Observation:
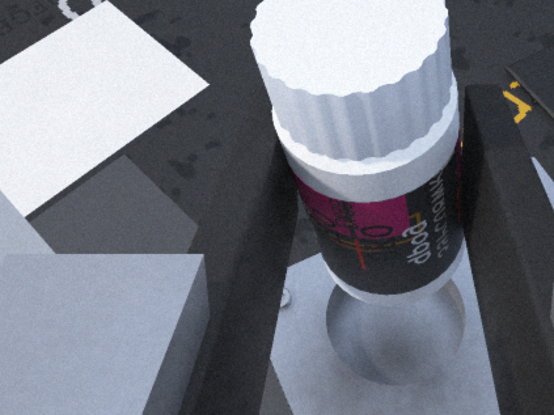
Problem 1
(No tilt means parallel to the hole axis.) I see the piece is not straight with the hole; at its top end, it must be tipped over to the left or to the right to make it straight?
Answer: It must be tipped to the right.
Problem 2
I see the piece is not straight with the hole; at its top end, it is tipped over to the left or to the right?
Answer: It is tipped to the left.
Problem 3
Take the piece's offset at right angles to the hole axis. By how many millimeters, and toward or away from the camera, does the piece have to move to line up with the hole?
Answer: 5.0 mm toward the camera.
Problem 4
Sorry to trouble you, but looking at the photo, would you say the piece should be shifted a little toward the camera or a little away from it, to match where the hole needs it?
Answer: toward
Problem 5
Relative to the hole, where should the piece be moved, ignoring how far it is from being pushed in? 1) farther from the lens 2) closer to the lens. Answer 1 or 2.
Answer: 2
